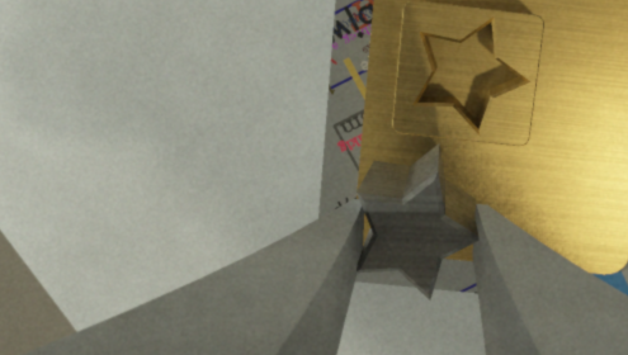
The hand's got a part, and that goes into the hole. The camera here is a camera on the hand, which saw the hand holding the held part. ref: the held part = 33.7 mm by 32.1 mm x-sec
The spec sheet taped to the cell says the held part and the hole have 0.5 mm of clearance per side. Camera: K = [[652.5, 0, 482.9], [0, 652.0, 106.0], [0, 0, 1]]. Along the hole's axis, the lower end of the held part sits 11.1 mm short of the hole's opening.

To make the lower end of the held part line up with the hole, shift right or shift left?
right
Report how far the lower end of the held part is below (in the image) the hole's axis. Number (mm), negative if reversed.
36.5
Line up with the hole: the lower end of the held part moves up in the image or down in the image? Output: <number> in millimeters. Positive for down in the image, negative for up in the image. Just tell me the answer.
-36.5
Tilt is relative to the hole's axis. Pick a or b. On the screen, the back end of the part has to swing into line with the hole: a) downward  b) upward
a
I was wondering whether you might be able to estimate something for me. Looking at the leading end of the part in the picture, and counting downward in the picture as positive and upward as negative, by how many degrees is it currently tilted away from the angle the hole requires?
+3°
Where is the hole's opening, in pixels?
(467, 74)
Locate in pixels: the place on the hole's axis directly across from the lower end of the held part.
(467, 79)
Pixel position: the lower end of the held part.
(418, 194)
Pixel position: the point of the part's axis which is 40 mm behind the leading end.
(412, 233)
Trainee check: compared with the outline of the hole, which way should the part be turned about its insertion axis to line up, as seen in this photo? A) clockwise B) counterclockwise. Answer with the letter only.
A
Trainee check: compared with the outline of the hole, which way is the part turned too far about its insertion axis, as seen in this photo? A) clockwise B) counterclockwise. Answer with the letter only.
B
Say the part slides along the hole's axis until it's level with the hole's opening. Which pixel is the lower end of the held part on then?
(421, 184)
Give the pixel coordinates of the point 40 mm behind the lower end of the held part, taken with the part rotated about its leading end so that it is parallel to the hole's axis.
(408, 241)
